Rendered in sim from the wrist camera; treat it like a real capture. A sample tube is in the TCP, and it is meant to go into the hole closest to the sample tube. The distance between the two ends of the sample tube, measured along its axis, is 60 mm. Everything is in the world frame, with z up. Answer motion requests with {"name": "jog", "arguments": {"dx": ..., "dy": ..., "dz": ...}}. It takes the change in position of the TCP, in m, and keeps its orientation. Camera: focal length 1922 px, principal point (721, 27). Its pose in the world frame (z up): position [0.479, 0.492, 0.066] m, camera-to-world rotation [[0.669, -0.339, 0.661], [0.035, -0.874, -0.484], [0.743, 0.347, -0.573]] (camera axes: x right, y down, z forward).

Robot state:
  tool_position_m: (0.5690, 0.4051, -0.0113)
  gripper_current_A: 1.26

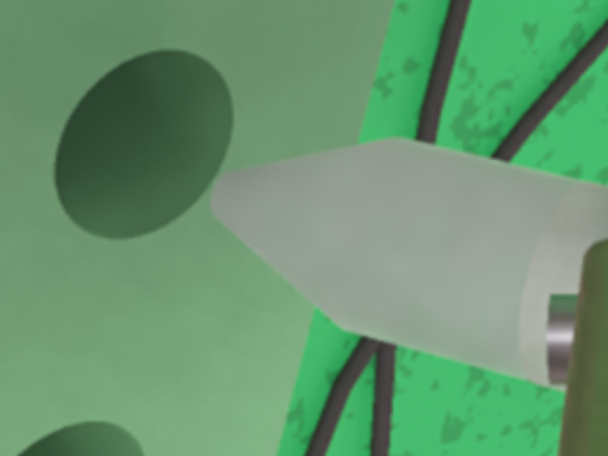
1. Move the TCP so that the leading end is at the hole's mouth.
{"name": "jog", "arguments": {"dx": -0.0021, "dy": 0.0024, "dz": -0.0072}}
